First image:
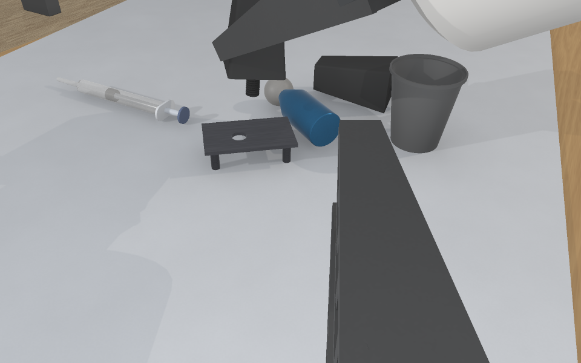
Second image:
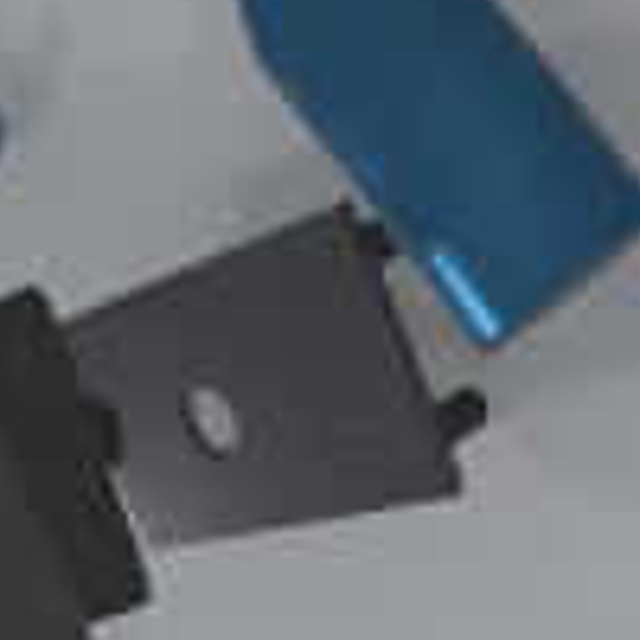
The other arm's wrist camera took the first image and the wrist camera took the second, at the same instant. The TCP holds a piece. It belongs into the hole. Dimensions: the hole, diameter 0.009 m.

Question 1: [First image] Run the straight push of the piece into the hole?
No. Tilt the piece's tail end 5° to the left and 5° nearer to the camera, pivoting on its tip. Shift the piece 9 mm to the left and 7 mm nearer to the camera. Then slide it straight in.
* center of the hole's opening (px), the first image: (239, 136)
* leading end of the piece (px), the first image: (252, 94)
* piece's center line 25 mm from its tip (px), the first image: (254, 50)
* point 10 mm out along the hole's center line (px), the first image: (238, 121)
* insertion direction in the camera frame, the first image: [-0.02, 0.80, 0.61]
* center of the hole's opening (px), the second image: (209, 424)
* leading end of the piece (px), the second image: (99, 432)
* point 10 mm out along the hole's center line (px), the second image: (152, 456)
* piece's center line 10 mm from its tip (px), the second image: (32, 460)
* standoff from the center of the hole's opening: 23 mm
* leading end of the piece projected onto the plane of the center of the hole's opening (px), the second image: (239, 359)
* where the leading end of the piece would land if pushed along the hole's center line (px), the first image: (253, 129)
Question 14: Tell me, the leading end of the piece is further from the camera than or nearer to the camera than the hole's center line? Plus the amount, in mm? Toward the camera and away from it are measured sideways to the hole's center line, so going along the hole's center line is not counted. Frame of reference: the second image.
10 mm nearer
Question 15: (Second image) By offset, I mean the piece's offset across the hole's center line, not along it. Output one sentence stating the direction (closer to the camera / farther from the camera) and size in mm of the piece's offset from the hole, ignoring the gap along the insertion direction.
The piece is 10 mm closer to the camera.
